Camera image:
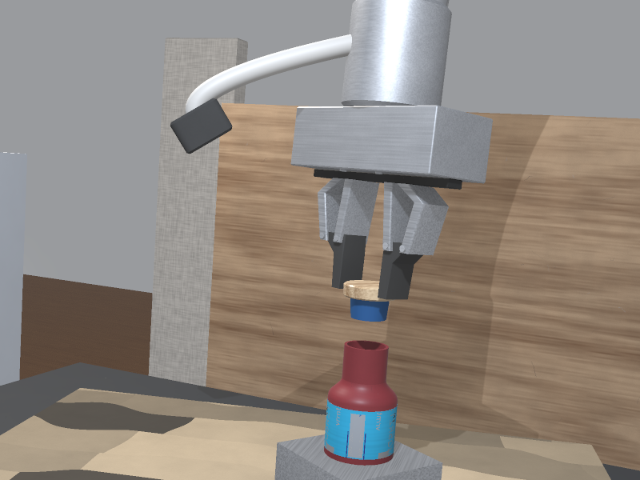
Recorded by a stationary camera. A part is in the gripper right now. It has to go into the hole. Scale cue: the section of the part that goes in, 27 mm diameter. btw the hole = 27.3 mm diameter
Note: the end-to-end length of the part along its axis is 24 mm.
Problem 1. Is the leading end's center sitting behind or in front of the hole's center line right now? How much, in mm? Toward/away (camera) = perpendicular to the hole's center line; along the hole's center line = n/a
Unclear from this view: somewhere between 2 mm in front and 12 mm behind. I'd look again from closer, or from another side.
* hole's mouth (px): [366, 345]
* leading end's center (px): [368, 318]
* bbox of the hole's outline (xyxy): [347, 340, 385, 349]
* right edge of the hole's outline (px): [385, 346]
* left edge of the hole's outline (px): [347, 343]
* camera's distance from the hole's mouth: 57.5 cm
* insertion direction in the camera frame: [-0.07, 0.99, 0.09]
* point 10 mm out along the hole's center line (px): [367, 331]
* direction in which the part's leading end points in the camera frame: [-0.07, 0.99, 0.09]
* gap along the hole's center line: 19 mm
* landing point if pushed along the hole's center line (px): [366, 345]
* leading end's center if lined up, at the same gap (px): [368, 318]
